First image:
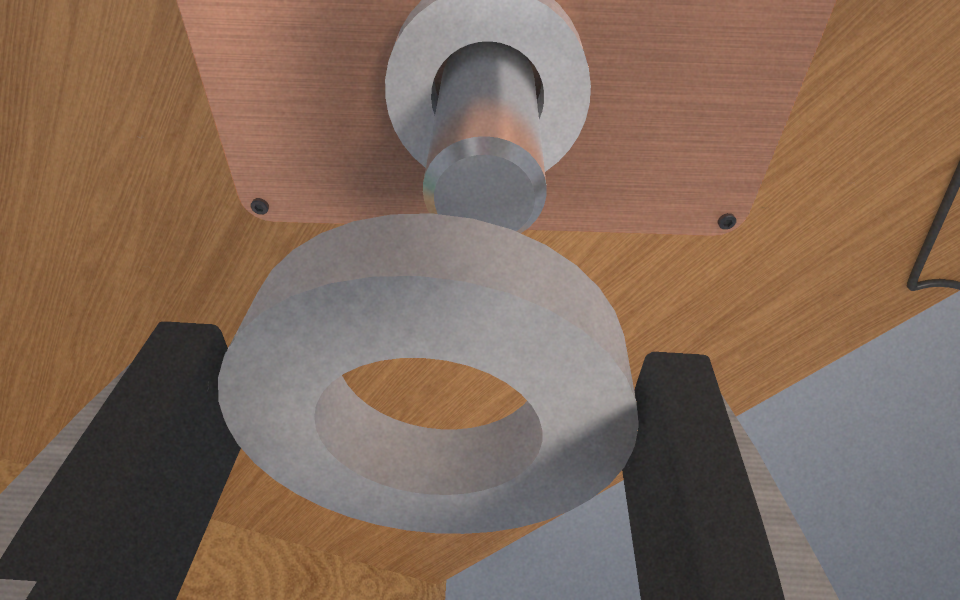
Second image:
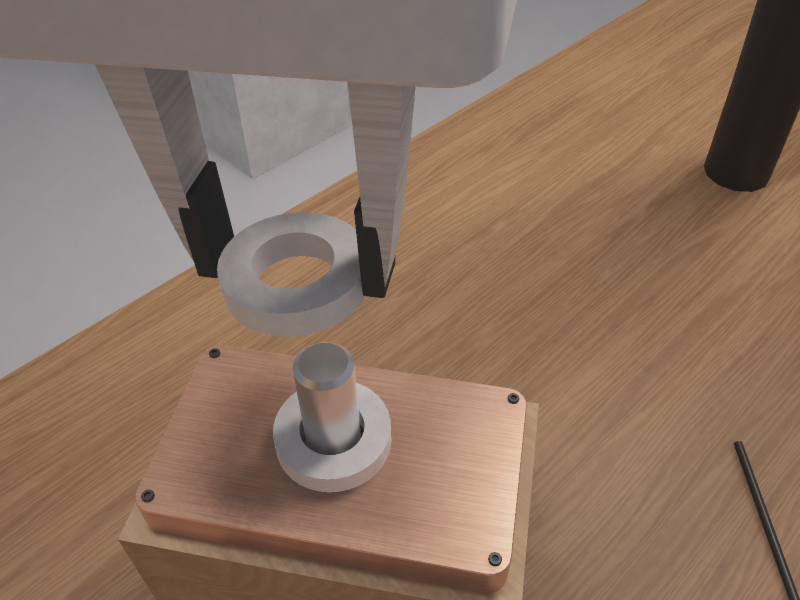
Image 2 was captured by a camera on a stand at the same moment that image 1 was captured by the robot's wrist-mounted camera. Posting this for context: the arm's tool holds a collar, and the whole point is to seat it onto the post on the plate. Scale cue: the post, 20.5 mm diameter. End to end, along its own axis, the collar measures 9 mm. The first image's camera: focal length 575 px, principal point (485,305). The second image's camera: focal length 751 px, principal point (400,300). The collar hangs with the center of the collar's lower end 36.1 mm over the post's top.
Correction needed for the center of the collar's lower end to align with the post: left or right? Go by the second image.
right
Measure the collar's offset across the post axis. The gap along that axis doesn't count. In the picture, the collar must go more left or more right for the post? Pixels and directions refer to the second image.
More right
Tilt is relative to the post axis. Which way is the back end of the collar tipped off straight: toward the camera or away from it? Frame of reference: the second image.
The back end is tipped away from the camera.
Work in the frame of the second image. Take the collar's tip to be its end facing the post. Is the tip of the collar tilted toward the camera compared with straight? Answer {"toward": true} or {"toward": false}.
{"toward": true}
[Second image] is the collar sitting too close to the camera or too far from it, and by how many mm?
too far from the camera, 2.0 mm
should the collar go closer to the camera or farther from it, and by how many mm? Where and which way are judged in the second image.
closer to the camera, 2.0 mm
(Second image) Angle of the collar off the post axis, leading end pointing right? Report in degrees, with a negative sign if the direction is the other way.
1.2
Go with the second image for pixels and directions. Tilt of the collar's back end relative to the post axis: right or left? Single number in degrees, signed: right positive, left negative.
-1.2
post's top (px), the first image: (484,200)
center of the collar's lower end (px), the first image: (438,368)
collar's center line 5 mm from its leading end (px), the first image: (433,402)
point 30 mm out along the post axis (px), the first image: (480,333)
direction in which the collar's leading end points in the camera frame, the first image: [0.05, -0.67, 0.74]
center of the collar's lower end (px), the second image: (297,283)
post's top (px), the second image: (323,362)
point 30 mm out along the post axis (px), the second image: (314,299)
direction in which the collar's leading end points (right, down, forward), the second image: [0.04, 0.71, 0.71]
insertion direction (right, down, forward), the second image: [0.01, 0.68, 0.73]
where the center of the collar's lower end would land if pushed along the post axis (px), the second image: (309,359)
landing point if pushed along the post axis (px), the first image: (455,198)
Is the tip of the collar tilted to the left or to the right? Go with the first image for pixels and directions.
The tip is tilted to the right.
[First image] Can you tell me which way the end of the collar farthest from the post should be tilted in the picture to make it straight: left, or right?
Right
